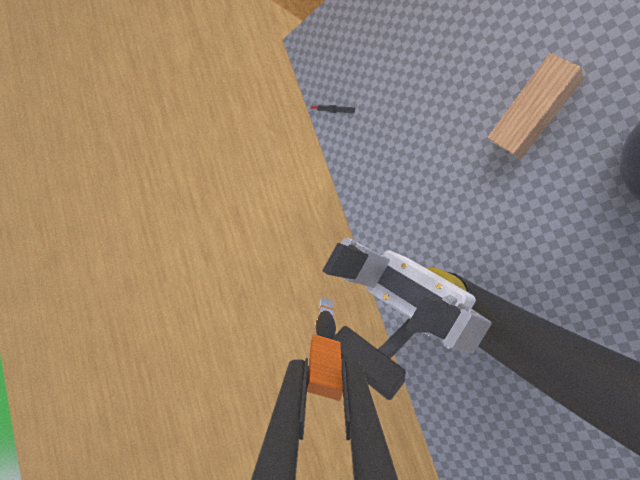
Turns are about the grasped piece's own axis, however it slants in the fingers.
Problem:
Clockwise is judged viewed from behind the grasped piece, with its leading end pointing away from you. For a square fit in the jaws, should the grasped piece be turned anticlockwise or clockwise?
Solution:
Anticlockwise
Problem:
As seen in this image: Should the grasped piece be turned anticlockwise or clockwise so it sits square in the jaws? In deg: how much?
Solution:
Anticlockwise, 17 degrees
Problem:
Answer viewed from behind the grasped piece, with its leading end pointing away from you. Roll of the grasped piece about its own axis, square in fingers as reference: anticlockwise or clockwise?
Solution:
Clockwise
